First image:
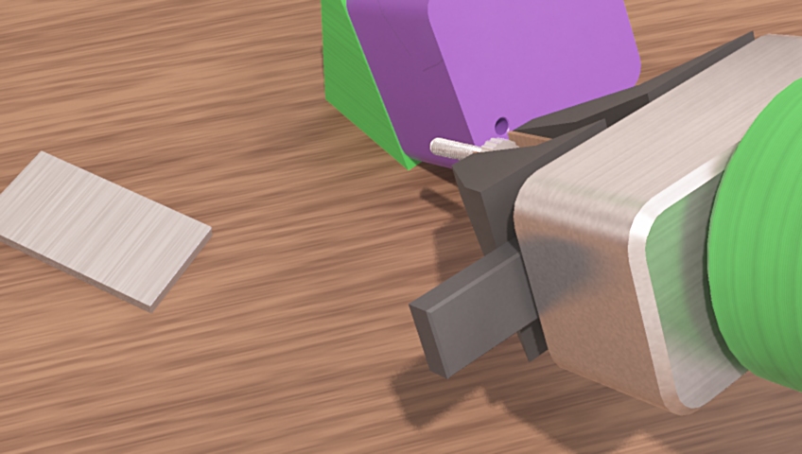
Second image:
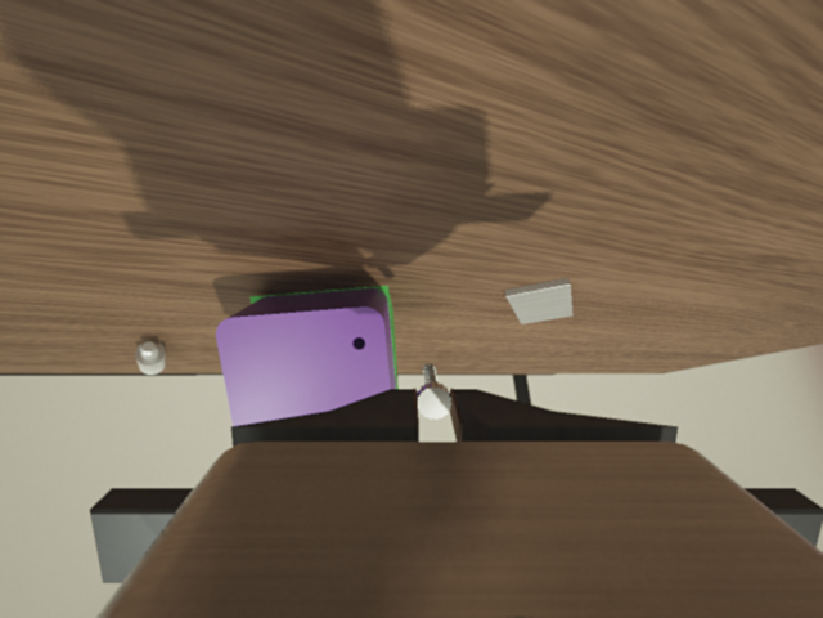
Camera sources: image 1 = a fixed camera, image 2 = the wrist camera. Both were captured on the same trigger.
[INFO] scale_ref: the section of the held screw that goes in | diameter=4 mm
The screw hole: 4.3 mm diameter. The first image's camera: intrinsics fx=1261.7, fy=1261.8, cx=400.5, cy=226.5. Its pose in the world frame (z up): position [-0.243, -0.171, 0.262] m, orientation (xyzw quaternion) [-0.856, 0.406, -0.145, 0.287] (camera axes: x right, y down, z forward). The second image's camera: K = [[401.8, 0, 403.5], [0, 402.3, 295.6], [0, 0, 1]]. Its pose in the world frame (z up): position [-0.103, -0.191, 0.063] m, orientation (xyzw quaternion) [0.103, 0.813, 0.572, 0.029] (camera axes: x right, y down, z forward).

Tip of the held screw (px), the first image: [436, 146]
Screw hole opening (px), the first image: [502, 126]
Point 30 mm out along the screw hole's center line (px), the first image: [586, 142]
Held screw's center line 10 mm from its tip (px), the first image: [463, 152]
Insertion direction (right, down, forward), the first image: [-0.58, -0.19, 0.80]
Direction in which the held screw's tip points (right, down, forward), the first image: [-0.58, -0.19, 0.80]
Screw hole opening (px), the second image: [358, 343]
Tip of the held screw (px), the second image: [428, 368]
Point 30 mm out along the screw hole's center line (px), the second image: [346, 378]
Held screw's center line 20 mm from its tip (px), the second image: [433, 395]
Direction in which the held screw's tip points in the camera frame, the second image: [0.00, -0.20, 0.98]
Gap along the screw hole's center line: 6.0 mm
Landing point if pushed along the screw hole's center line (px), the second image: [427, 362]
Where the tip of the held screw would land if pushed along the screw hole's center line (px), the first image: [421, 142]
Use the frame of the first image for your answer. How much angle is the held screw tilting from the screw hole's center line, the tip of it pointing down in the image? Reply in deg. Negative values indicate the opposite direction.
0
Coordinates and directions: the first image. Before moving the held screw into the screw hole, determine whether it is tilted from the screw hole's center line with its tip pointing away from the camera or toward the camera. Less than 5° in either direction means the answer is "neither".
neither
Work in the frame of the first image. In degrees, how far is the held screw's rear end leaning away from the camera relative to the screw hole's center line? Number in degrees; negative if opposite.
0
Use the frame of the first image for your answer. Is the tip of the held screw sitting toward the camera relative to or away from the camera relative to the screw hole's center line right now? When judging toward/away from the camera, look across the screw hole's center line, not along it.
Toward
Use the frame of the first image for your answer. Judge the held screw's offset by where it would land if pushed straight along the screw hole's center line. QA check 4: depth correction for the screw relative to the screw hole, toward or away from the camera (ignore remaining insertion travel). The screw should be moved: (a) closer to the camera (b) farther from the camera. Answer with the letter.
b
